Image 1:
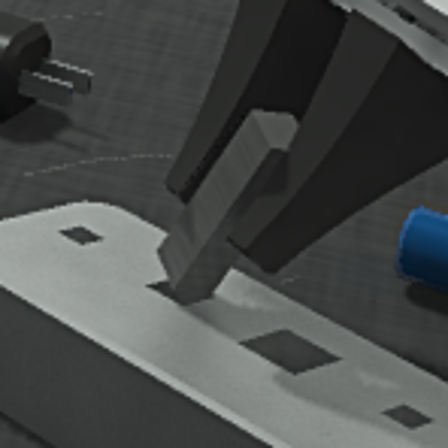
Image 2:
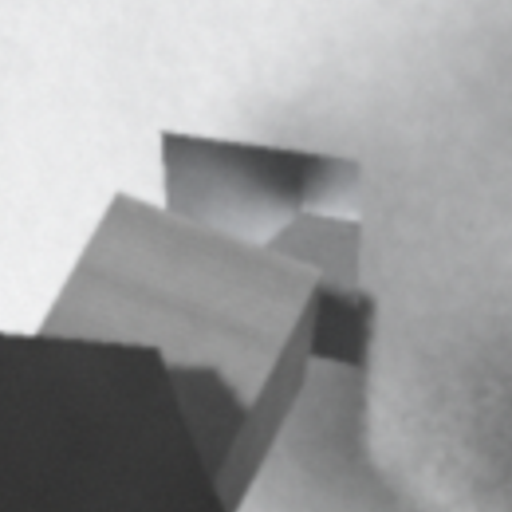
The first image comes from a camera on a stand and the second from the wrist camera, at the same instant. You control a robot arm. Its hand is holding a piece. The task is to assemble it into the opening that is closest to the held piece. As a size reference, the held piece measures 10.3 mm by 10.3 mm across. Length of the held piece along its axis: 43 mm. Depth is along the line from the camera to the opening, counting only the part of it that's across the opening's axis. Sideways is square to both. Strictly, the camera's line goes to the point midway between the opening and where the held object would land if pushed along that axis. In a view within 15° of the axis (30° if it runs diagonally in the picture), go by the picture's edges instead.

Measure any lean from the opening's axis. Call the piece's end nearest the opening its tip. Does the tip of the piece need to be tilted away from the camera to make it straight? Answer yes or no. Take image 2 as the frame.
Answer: yes
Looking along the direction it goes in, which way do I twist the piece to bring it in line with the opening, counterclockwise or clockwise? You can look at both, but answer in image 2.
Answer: Twist it 18° counterclockwise.
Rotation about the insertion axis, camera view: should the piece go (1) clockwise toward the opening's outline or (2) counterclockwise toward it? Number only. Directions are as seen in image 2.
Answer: 2
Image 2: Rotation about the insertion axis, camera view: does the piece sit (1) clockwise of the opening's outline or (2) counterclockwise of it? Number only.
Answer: 1
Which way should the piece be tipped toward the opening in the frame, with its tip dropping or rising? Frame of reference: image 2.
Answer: dropping
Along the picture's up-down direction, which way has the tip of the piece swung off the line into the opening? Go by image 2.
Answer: Upward
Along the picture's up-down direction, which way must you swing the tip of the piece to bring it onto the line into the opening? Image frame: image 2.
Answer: Downward
